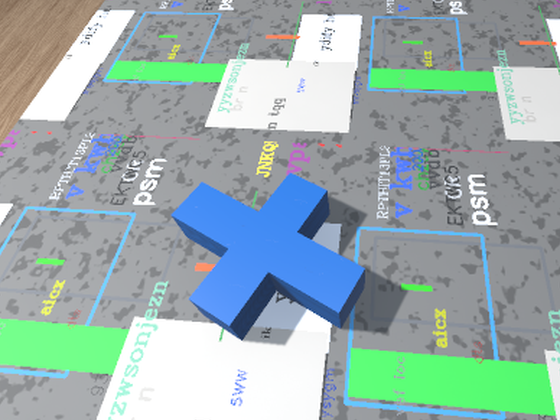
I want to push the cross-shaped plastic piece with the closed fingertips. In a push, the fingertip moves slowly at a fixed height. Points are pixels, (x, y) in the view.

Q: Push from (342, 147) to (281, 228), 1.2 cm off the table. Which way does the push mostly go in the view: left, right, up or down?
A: down

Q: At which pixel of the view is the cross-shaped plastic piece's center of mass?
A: (267, 251)

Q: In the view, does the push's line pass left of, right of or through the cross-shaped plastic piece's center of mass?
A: Through it

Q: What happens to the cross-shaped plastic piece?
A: It slides along with almost no turn.
